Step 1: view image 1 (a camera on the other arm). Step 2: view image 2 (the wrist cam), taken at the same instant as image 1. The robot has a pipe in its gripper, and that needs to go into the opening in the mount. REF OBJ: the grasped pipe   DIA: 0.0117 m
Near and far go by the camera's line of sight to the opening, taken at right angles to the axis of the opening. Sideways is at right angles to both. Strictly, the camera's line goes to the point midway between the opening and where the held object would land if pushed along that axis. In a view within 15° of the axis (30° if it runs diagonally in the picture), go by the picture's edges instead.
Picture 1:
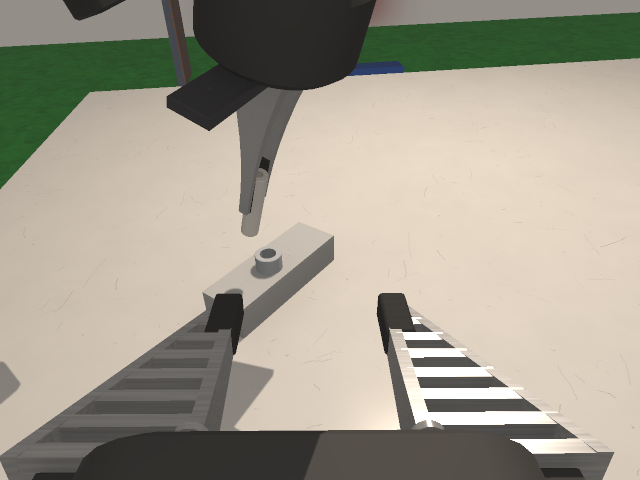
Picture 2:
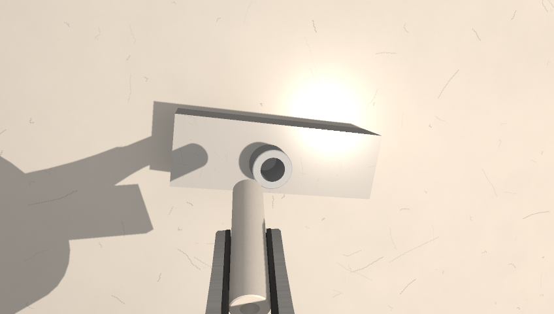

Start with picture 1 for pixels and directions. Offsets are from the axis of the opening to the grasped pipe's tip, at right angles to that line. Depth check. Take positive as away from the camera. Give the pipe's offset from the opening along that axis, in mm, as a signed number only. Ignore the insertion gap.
-12.0
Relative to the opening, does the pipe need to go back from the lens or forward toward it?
Back from the lens, 12.0 mm.
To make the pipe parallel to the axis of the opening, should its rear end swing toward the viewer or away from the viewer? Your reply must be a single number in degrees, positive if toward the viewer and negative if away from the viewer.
-18
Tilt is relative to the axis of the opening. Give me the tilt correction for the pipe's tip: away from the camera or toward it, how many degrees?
Toward the camera, 18°
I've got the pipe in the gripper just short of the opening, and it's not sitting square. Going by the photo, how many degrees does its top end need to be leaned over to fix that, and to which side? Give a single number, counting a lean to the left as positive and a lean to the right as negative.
11°
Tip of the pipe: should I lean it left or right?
Right.
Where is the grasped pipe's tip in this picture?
(249, 230)
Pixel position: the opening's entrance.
(267, 253)
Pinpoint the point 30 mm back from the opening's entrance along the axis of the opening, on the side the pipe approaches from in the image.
(263, 218)
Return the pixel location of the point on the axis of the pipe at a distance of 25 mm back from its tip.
(253, 204)
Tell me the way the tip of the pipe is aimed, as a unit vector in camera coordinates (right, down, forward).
[-0.21, 0.62, 0.76]
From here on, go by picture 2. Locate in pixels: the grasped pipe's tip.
(247, 191)
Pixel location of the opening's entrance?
(272, 169)
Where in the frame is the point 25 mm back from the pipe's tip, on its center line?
(248, 238)
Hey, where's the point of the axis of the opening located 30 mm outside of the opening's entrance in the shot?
(287, 190)
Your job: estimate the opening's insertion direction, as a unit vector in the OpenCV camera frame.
[-0.20, -0.24, 0.95]
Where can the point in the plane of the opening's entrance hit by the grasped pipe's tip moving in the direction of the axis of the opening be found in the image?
(239, 170)
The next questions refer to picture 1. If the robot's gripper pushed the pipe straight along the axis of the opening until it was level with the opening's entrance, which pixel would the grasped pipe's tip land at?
(254, 265)
